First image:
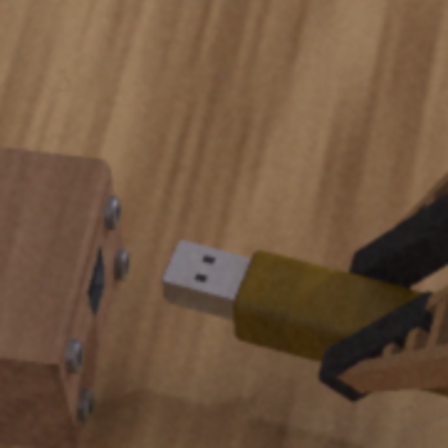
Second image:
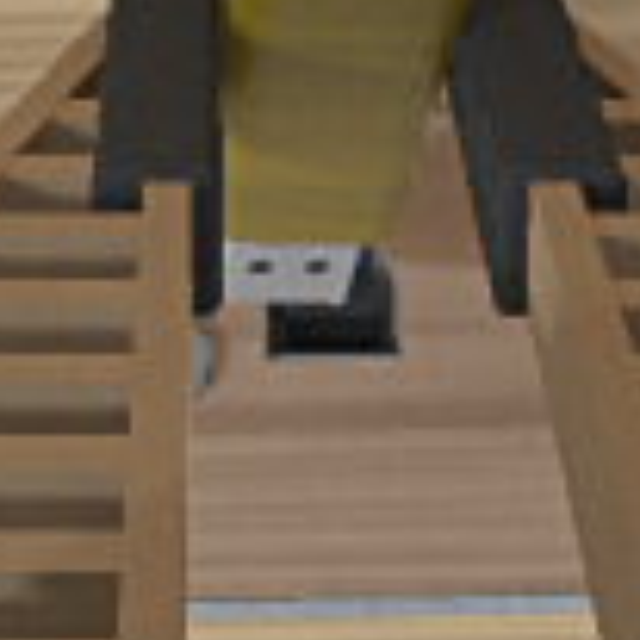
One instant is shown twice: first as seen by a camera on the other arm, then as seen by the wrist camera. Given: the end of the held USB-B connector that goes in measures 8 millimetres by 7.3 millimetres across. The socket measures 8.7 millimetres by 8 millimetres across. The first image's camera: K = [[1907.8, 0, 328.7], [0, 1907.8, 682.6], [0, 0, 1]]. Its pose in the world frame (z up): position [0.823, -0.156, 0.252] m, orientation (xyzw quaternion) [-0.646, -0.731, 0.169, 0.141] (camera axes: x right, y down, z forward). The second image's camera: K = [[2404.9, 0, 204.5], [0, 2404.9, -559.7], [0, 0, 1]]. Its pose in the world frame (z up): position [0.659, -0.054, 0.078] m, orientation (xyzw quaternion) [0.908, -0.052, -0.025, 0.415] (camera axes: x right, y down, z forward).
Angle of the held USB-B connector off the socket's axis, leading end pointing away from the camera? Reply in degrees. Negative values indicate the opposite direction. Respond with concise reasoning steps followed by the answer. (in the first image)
If it were straight, the held USB-B connector would be seen about 79° from end-on
It's seen about 75° from end-on
Its rear end leans 79 - 75 = 4° nearer to the camera, so its leading end points further from the camera
Answer: 4

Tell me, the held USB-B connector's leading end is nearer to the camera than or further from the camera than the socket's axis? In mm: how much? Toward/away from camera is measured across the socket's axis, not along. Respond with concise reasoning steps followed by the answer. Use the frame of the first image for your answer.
The first image: leading end at (171, 274), socket at (96, 284)
The second image: leading end at (279, 247), socket at (330, 295)
Let g be the gap along the axis, d the offset away from the first image's camera, and s the offset downward in the first image
s ≈ -3.0 mm
In the first image it looks 11.1 mm out along the axis: 0.97 g + 0.22 d = 11.1
In the second image it looks 3.3 mm out along the axis: 0.36 g + 0.79 d + 0.49 s = 3.3
Solving: g = 11.2 mm, d = 0.9 mm
Answer: Further, 0.9 mm

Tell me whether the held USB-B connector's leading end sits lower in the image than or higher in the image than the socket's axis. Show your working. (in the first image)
Leading end at (171, 274), socket at (96, 284)
Gap along the axis ≈ 11.2 mm
Pushed straight in, it lands at (100, 265)
Its miss has a component of 19.7 px toward the top of the picture
Scale that way ≈ 6.64 px/mm
Offset = 19.7 / 6.64 = 3.0 mm
Answer: Higher

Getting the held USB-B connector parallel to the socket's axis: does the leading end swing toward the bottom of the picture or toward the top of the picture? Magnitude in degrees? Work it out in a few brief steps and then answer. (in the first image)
Leading end at (171, 274)
30 mm back along its center line: (358, 324)
If it were straight, that would be at (365, 298)
The difference has a component of 26.3 px toward the bottom of the picture
At about 6.73 px/mm, that's 26.3 / 6.73 = 3.9 mm
Its rear end leans asin(3.9 / 30) = 7° that way, so its leading end points toward the top of the picture
Answer: Down, 7 deg

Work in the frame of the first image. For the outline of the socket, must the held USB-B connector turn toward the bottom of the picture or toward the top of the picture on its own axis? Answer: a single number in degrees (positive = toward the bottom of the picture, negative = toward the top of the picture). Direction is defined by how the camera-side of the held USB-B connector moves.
0
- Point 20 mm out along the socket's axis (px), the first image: (225, 301)
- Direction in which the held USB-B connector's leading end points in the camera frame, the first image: [-0.95, -0.28, 0.13]
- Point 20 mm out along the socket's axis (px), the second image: (316, 172)
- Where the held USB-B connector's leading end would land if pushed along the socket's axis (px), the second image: (288, 312)
